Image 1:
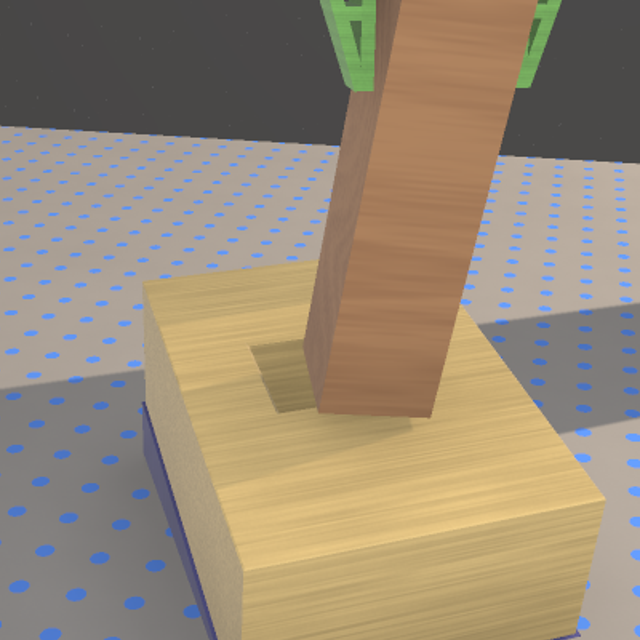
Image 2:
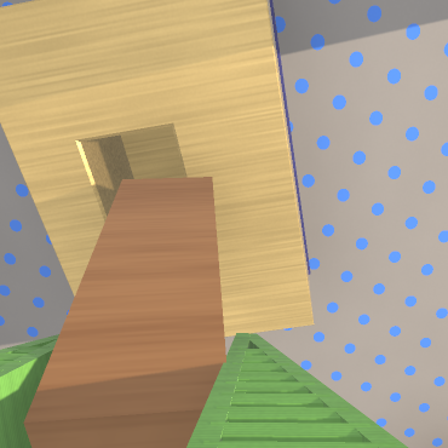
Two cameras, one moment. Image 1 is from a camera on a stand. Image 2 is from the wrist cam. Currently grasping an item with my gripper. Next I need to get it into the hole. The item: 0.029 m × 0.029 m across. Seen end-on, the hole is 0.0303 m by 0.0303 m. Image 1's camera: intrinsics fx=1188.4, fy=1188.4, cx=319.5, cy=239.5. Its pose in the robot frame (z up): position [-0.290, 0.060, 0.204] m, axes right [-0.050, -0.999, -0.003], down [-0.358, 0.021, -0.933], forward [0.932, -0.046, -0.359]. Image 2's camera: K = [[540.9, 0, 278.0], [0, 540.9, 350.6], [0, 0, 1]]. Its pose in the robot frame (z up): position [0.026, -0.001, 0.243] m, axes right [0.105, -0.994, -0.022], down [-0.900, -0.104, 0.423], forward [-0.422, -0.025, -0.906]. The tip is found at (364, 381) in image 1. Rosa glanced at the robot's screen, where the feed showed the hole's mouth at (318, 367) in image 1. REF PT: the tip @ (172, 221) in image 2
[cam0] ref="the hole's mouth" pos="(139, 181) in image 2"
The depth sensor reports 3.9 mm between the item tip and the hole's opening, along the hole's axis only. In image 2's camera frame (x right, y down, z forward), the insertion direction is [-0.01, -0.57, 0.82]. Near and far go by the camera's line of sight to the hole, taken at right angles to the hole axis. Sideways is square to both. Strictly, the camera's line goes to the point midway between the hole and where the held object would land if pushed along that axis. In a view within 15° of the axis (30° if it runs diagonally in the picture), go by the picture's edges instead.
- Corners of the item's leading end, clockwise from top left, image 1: (302, 346), (406, 352), (430, 418), (318, 413)
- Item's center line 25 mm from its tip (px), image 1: (382, 300)
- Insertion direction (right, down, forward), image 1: [-0.05, 0.86, 0.51]
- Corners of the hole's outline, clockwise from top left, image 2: (79, 142), (171, 126), (194, 217), (110, 231)
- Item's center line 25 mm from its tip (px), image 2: (169, 249)
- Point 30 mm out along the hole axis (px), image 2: (118, 214)
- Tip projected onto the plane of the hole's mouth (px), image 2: (174, 216)
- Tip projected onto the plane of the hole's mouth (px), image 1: (363, 393)

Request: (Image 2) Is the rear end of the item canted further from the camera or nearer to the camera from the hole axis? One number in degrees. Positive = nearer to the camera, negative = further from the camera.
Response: 5

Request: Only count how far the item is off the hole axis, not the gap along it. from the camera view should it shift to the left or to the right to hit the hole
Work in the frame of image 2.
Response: to the left

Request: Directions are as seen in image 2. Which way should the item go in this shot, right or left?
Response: It should go left.

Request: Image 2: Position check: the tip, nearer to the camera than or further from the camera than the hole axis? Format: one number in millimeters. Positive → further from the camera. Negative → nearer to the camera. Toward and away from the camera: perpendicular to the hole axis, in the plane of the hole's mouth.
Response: 4.7

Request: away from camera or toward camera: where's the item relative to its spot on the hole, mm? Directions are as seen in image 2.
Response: away from camera, 4.7 mm

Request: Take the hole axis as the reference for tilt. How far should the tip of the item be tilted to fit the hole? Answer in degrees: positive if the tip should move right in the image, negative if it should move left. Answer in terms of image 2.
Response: +5°

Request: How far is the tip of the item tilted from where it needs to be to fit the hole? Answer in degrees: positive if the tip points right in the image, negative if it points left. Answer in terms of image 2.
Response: -5°

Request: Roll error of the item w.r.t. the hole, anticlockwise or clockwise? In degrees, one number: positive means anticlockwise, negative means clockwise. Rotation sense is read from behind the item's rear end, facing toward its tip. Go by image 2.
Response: -9

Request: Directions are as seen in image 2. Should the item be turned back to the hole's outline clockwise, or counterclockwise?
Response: counterclockwise
